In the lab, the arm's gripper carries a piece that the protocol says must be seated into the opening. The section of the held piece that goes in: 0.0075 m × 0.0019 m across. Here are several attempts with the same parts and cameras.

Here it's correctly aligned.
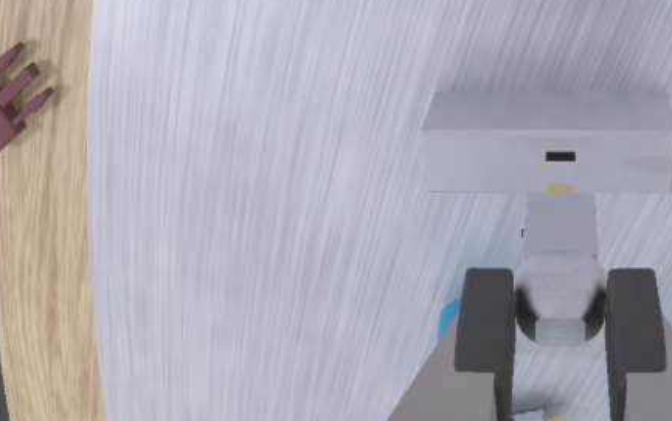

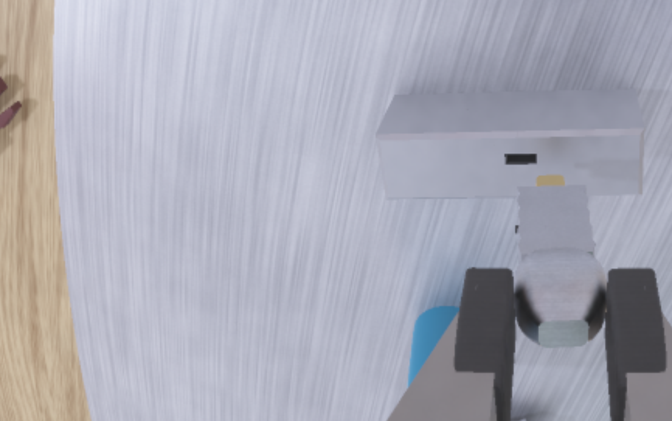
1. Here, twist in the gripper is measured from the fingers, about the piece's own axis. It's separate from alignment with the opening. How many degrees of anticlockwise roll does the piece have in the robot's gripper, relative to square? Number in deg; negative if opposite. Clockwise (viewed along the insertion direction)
0
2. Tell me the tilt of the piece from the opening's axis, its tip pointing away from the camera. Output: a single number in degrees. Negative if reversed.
-3

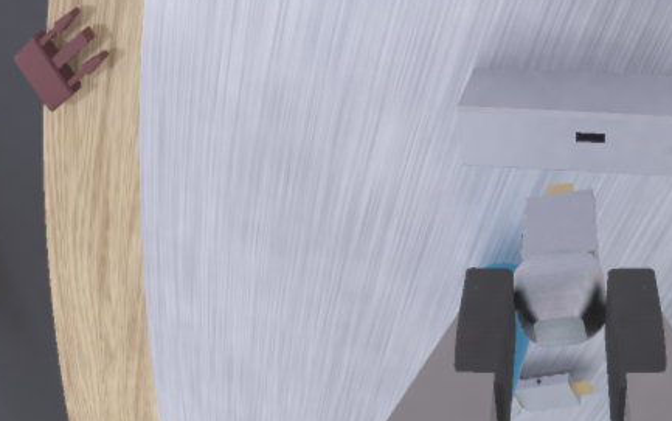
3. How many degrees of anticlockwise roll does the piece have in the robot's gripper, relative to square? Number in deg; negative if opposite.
+10
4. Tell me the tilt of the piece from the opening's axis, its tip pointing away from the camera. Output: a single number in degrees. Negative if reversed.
+4

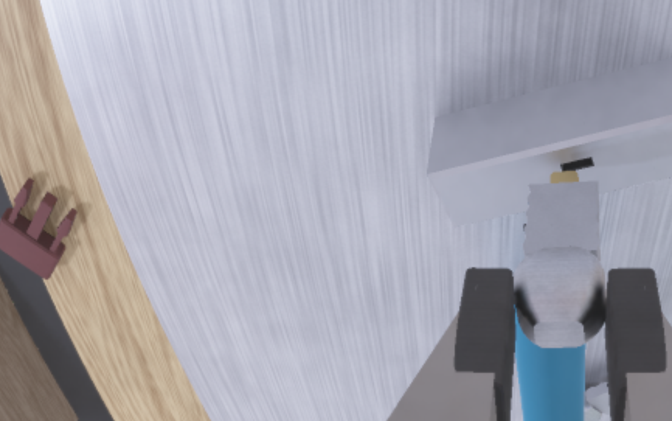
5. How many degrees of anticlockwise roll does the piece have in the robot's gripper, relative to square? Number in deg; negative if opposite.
+5
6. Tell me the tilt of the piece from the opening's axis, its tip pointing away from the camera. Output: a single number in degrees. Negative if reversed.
+5
